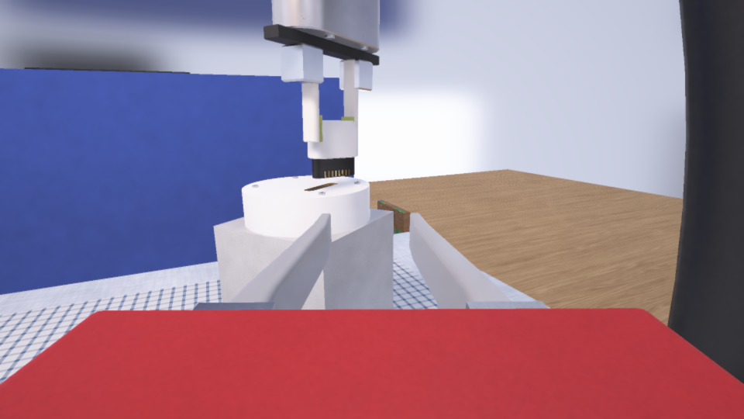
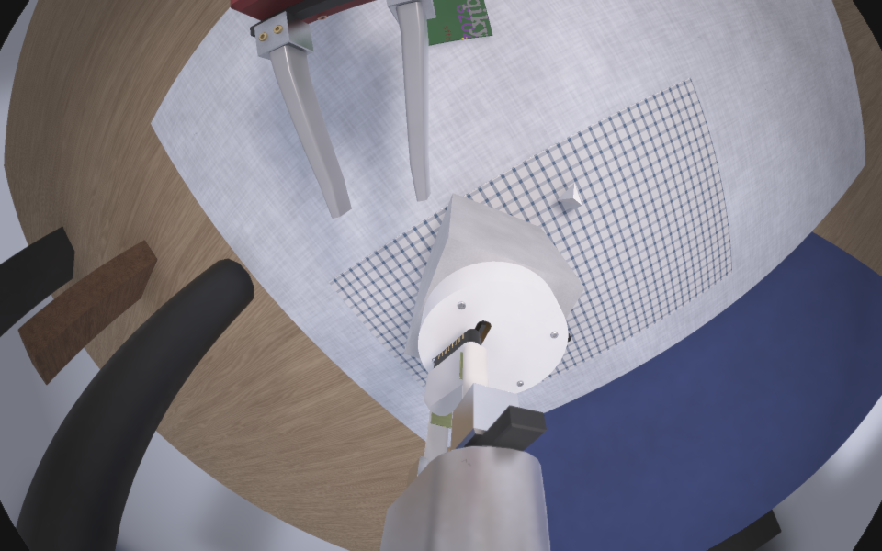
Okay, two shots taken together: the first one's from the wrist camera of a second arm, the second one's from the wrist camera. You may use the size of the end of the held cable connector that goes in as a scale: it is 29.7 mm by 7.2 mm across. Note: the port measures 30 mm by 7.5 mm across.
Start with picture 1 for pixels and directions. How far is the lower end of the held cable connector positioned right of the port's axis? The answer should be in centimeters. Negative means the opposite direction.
0.81
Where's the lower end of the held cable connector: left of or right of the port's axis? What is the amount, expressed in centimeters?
Right, 0.81 cm
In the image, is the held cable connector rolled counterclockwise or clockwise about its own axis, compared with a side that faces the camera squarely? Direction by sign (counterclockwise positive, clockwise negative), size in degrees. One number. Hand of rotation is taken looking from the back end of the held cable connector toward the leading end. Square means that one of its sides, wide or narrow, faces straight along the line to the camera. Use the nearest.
35
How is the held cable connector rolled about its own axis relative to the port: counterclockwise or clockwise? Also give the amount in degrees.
Clockwise, 20°
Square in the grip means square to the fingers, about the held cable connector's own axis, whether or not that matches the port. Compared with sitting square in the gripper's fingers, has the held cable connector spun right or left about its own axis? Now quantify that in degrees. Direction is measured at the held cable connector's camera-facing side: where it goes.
Left, 19°
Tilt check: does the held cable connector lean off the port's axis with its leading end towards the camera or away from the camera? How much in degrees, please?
Towards, 1°
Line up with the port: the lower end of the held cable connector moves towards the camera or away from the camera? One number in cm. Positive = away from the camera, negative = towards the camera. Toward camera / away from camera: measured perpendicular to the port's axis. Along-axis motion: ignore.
0.54
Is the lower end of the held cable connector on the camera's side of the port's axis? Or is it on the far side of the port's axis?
Camera's side
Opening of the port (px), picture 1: (321, 186)
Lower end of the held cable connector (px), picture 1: (334, 176)
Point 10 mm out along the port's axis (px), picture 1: (320, 170)
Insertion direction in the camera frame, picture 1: [0.01, 0.97, 0.24]
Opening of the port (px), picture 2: (474, 343)
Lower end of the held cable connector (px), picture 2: (456, 347)
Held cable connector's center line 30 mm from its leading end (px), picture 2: (454, 394)
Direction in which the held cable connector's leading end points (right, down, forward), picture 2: [0.07, -0.48, 0.88]
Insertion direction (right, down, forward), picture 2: [0.05, -0.45, 0.89]
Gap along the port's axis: 0.71 cm
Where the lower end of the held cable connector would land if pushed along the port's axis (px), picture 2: (456, 338)
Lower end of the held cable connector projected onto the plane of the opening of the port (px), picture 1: (334, 187)
